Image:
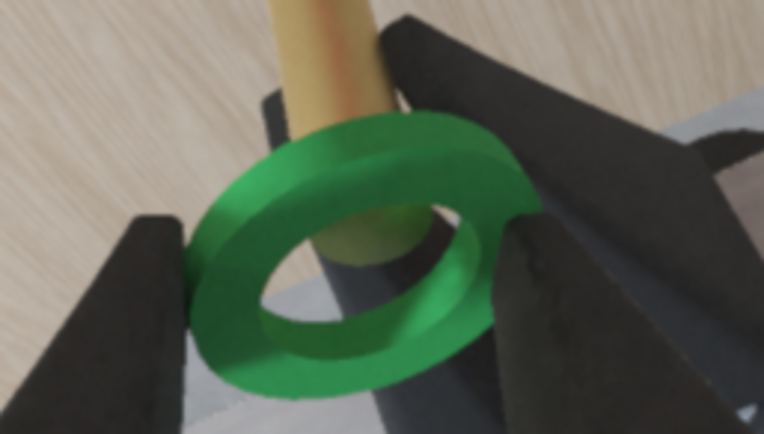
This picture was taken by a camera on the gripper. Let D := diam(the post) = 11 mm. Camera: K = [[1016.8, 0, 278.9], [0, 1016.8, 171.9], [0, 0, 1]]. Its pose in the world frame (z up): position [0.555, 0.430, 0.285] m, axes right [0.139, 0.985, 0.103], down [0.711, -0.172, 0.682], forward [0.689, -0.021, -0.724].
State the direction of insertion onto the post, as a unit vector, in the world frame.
[-0.01, 0.00, -1.00]
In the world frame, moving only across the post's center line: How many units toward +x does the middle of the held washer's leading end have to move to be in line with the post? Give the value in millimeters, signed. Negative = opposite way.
2.9
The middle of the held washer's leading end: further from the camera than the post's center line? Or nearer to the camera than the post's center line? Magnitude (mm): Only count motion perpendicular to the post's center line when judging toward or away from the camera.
Nearer, 3.0 mm
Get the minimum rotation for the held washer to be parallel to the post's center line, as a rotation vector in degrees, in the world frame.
[10, -2, 0]
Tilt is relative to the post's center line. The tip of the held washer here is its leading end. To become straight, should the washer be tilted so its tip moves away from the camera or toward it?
It should be tilted so its tip moves away from the camera.
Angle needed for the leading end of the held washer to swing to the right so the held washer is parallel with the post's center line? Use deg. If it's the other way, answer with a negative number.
10
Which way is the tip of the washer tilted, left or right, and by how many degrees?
Left, 10 degrees
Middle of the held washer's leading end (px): (354, 248)
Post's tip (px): (370, 223)
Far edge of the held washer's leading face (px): (376, 345)
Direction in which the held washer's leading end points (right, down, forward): [-0.28, -0.67, 0.69]
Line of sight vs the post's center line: 48°
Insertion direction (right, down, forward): [-0.11, -0.69, 0.72]
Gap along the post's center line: 5.0 mm
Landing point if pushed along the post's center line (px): (344, 204)
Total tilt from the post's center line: 10°
